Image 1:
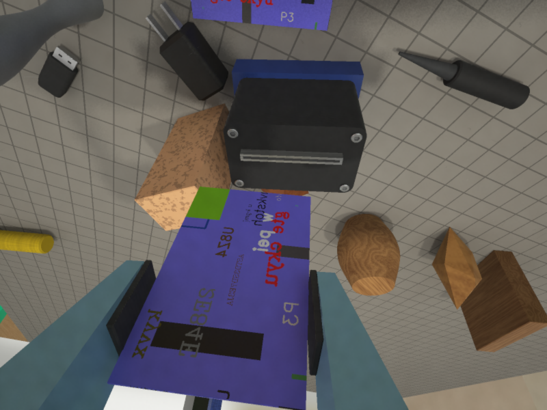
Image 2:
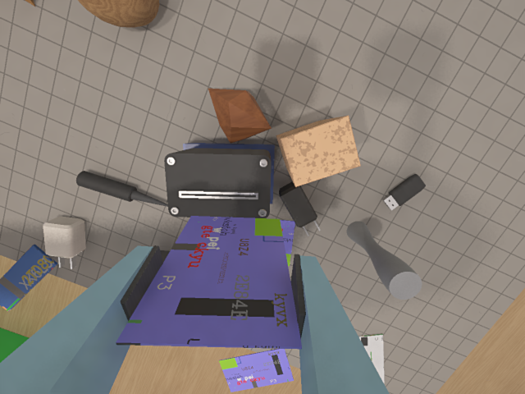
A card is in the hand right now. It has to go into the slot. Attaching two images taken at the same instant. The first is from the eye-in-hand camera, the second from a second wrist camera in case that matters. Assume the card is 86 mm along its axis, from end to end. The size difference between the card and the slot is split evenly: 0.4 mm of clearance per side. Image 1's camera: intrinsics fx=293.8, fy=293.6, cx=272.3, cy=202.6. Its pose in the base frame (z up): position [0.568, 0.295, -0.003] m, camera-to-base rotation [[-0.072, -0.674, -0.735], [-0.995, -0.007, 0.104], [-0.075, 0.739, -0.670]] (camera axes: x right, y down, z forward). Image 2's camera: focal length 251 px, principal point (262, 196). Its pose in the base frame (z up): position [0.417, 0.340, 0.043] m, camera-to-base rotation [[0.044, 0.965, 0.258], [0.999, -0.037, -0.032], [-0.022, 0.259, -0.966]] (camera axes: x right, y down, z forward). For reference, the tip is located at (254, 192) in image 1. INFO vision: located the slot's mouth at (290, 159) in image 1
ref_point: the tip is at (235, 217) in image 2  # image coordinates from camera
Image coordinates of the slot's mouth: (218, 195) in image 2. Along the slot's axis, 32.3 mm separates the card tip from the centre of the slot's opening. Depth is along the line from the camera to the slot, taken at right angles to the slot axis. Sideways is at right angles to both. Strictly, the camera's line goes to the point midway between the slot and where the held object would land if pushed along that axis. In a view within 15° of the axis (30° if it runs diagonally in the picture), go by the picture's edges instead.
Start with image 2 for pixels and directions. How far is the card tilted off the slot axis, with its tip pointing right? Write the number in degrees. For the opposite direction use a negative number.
-5
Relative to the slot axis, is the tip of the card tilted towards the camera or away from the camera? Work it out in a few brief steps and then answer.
Tip at (235, 217)
50 mm back along its center line: (225, 269)
If it were straight, that would be at (220, 258)
The difference has a component of 7.8 px away from the camera
At about 2.13 px/mm, that's 7.8 / 2.13 = 3.7 mm
Its tail end leans asin(3.7 / 50) = 4° that way, so its tip points towards the camera
So: towards
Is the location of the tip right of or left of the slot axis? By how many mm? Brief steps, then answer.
Tip at (235, 217), slot at (218, 195)
Gap along the axis ≈ 32.3 mm
Pushed straight in, it lands at (241, 203)
Its miss has a component of 23.6 px right
Scale that way ≈ 1.37 px/mm
Offset = 23.6 / 1.37 = 17.2 mm
So: right, 17.2 mm
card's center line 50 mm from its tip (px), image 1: (232, 281)
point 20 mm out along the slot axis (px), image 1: (289, 184)
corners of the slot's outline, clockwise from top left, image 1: (243, 156), (338, 160), (338, 162), (244, 158)
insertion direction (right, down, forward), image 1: [0.08, -0.74, 0.67]
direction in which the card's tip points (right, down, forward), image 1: [0.11, -0.66, 0.74]
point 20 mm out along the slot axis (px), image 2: (212, 203)
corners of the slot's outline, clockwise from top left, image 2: (182, 193), (255, 195), (255, 197), (182, 195)
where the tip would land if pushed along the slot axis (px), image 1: (261, 150)
